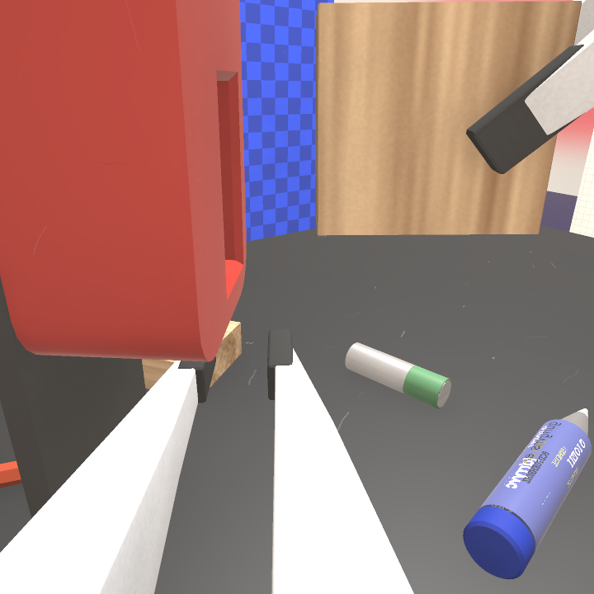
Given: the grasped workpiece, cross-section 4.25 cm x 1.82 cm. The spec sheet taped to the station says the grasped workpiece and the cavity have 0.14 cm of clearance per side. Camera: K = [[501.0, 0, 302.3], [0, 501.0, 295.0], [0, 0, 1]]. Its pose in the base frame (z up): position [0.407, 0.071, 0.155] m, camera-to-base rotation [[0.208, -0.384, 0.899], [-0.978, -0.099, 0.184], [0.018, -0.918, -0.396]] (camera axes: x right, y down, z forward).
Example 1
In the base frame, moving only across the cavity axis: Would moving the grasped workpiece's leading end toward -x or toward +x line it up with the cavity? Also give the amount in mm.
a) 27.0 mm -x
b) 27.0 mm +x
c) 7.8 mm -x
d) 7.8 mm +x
d

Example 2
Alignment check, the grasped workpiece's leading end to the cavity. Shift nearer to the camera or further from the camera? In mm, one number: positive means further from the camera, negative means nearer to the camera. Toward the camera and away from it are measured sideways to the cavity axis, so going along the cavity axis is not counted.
9.9
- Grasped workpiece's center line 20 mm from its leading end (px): (411, 124)

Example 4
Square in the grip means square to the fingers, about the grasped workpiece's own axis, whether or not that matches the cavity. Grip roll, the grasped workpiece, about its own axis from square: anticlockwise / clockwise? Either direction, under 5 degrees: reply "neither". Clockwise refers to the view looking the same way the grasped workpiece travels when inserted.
neither

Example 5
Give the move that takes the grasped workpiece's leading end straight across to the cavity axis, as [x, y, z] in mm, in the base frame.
[7.8, 1.3, -14.5]

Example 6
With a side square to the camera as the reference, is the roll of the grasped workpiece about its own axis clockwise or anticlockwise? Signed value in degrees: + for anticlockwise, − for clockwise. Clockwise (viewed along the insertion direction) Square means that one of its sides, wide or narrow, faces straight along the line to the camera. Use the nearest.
5

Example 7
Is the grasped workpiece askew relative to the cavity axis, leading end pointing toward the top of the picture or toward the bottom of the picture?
Down
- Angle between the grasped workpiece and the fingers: 41 degrees
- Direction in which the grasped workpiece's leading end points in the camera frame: [-1.00, 0.01, 0.00]
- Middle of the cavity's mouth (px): (232, 184)
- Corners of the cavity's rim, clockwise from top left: (218, 81), (236, 80), (242, 260), (228, 289)

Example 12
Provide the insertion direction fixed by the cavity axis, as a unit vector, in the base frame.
[-0.16, 0.99, 0.00]

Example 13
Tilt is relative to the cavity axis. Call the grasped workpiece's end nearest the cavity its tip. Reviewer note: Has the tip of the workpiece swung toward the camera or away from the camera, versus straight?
The tip has swung 2° toward the camera.

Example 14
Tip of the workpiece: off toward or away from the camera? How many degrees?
Toward, 2°
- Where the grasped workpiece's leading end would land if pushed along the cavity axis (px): (223, 123)
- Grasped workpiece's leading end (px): (316, 125)
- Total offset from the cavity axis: 16.5 mm
